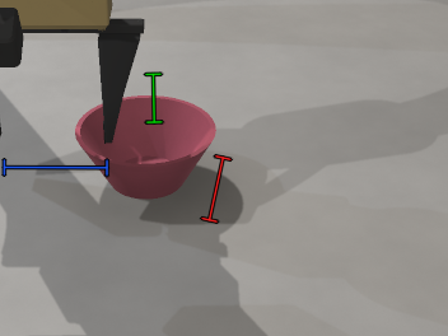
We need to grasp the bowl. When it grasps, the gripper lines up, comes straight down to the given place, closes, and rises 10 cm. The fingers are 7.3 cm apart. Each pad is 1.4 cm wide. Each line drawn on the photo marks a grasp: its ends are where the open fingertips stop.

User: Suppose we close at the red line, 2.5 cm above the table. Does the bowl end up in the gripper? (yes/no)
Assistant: no
